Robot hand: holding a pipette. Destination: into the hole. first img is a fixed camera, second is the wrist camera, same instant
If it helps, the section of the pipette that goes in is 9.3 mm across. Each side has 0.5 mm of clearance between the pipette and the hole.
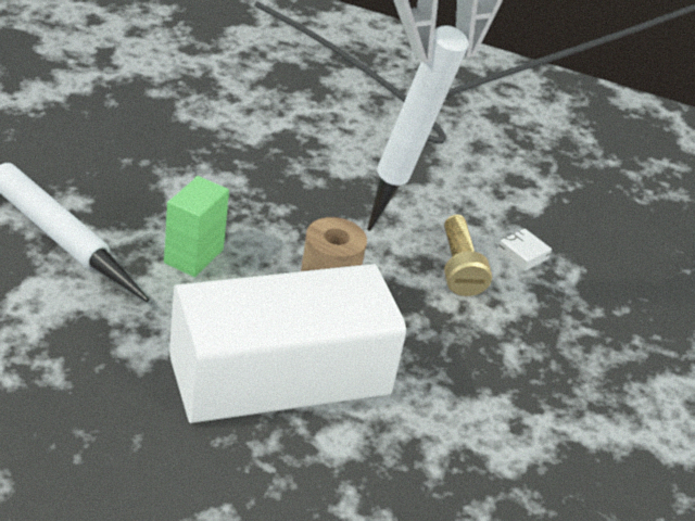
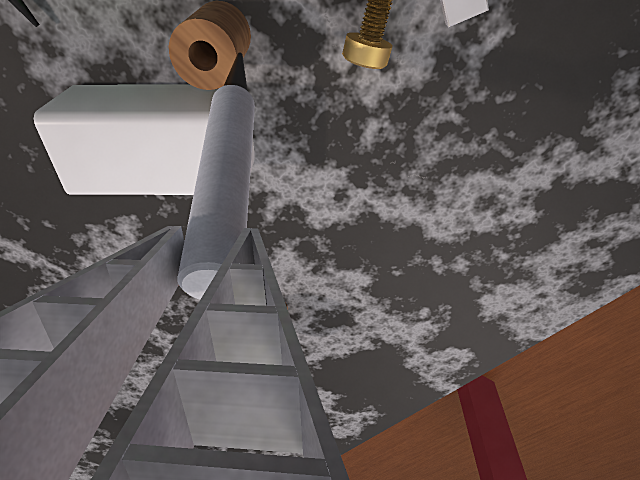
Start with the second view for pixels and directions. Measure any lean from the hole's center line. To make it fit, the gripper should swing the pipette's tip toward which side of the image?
Right
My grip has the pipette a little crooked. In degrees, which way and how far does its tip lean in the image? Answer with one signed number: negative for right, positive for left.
5.0°
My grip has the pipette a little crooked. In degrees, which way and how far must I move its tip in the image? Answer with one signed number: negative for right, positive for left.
-5.0°
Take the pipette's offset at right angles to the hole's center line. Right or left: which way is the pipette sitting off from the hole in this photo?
right
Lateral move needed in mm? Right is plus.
-13.5 mm
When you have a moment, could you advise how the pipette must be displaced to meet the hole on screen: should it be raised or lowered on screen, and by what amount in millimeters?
Lowered, 0.8 mm
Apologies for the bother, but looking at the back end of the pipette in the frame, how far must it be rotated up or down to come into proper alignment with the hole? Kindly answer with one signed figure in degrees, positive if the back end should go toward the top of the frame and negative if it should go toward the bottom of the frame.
+9.8°
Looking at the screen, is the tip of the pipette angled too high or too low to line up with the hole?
Too high
